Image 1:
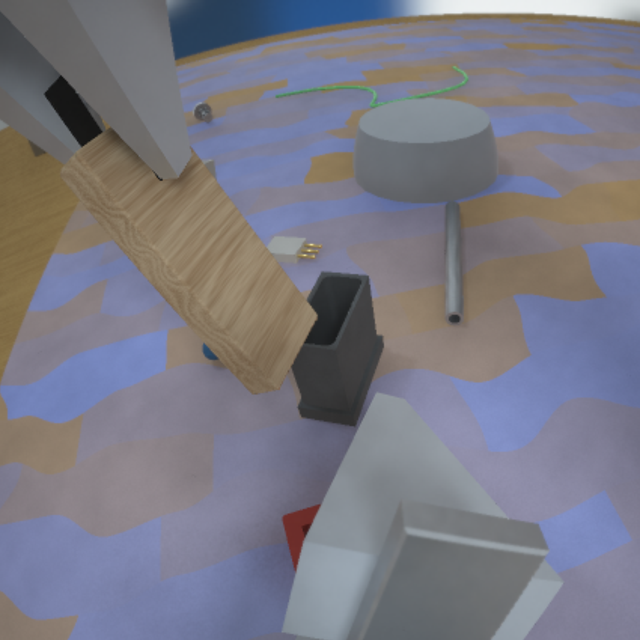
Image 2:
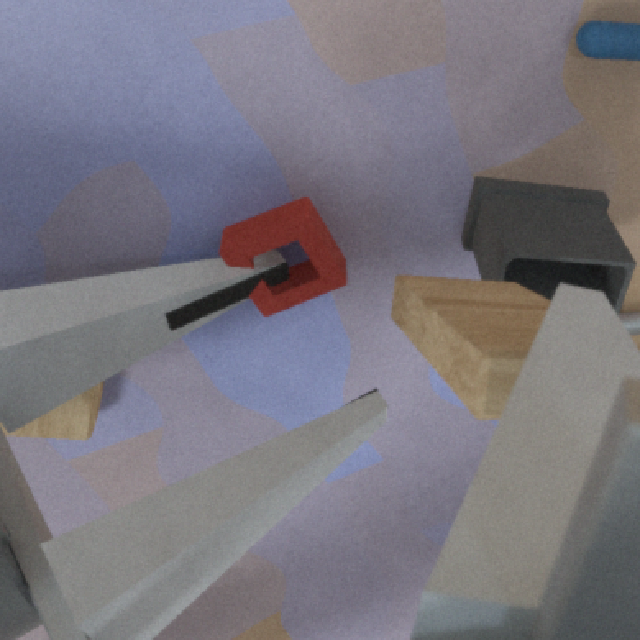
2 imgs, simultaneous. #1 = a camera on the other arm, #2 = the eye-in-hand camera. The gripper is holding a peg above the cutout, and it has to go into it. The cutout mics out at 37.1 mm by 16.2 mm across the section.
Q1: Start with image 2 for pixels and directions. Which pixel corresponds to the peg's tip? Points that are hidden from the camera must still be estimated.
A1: (454, 299)

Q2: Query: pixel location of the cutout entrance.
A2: (564, 286)

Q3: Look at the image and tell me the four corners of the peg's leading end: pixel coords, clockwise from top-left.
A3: (398, 277), (511, 285), (507, 320), (394, 315)

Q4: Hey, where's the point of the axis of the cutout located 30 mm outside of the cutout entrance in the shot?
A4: (592, 350)

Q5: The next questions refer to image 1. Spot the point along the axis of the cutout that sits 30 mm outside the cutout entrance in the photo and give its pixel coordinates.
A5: (313, 240)

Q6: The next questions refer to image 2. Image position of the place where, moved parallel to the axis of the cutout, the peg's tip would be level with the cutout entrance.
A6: (449, 278)

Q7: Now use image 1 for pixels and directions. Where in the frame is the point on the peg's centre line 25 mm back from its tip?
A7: (239, 297)

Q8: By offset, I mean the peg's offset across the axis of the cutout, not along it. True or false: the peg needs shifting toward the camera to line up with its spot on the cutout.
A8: False

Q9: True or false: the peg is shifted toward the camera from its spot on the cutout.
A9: True

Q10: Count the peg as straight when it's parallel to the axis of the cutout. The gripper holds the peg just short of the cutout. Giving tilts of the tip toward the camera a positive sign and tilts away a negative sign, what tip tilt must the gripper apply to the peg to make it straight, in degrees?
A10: -15°

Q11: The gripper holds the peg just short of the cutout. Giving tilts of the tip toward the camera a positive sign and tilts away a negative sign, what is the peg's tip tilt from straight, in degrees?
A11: +15°

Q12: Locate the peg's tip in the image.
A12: (287, 355)

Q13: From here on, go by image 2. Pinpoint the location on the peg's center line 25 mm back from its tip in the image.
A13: (479, 317)

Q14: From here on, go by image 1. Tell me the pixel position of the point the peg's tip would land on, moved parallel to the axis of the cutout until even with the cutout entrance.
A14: (294, 376)

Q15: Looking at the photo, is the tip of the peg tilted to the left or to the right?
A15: To the right.

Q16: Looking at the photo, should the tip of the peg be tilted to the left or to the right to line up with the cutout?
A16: To the left.

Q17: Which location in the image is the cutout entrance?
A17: (328, 307)

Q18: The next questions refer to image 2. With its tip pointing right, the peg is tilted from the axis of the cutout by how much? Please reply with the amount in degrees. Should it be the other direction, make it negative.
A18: -13
